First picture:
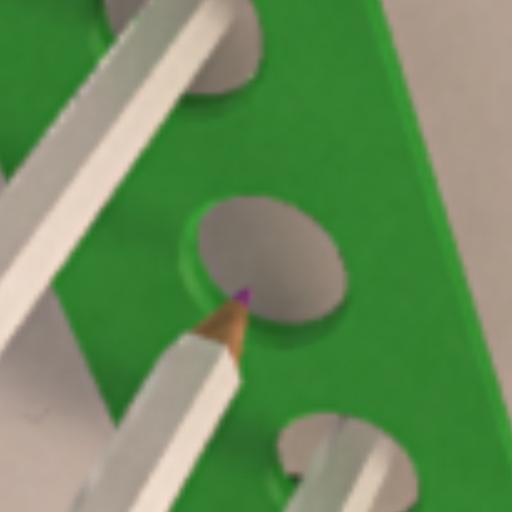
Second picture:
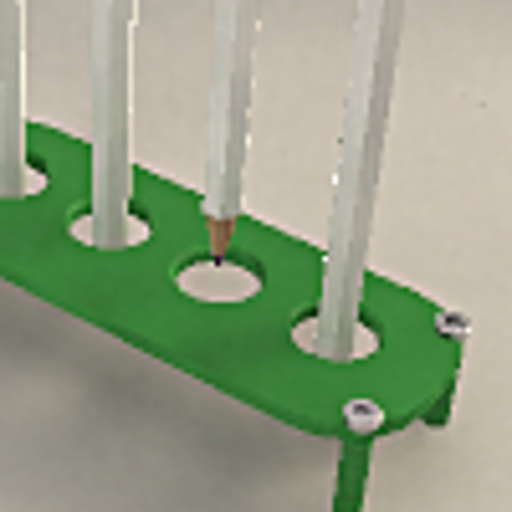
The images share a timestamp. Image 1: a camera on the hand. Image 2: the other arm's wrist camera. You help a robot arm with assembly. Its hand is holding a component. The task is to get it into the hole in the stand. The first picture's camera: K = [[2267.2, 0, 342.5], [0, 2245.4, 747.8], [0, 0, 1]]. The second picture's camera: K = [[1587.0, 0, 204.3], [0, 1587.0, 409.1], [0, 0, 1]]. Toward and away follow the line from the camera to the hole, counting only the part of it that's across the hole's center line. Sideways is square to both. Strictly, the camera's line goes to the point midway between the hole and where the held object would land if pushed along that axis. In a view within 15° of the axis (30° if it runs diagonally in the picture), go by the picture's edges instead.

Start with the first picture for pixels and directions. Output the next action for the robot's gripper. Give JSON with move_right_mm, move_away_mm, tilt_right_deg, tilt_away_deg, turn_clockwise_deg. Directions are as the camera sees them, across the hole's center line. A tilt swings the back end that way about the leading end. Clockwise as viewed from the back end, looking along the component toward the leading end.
{"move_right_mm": 0.5, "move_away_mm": -1.0, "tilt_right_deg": 0, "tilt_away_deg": 0, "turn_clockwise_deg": 0}
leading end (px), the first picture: (247, 290)
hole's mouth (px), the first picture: (264, 273)
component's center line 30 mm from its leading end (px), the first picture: (129, 489)
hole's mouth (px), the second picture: (218, 273)
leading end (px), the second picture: (217, 266)
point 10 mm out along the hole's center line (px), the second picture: (222, 225)
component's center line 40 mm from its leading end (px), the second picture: (234, 59)
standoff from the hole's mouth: 2.3 mm
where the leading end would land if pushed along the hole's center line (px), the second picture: (217, 276)
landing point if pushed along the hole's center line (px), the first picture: (255, 277)
